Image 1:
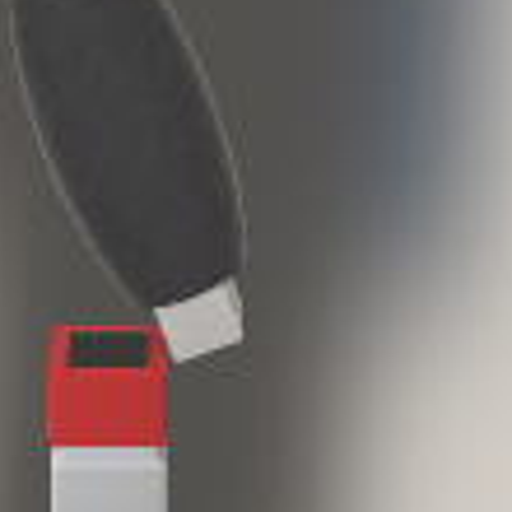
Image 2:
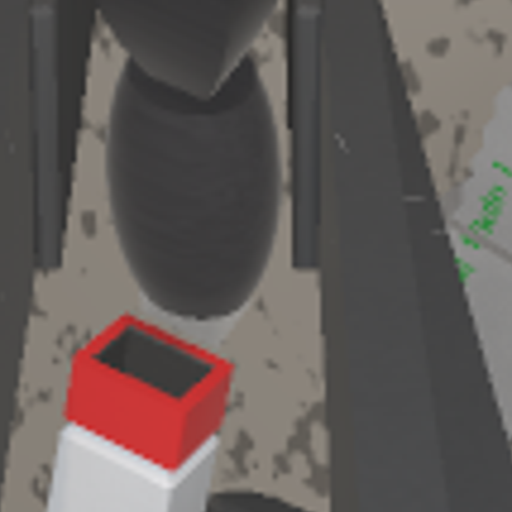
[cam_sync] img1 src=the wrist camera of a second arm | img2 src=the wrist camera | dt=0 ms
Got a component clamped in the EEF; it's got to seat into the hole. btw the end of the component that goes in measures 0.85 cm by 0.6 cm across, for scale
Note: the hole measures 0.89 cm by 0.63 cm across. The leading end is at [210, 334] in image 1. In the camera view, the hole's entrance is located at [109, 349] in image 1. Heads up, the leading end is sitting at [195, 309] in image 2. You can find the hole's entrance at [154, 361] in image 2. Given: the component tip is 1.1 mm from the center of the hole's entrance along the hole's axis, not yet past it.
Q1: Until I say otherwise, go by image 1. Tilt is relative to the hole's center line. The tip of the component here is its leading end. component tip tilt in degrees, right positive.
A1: 21
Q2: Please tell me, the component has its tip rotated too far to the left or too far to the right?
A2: Too far to the right.
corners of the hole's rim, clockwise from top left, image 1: [73, 332], [147, 332], [147, 367], [69, 367]
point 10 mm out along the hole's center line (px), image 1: [108, 233]
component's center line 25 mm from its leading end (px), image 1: [100, 54]
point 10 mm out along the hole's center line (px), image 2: [171, 268]
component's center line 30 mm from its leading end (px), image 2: [191, 86]
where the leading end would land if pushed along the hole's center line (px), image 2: [193, 319]
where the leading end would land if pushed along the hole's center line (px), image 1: [209, 347]
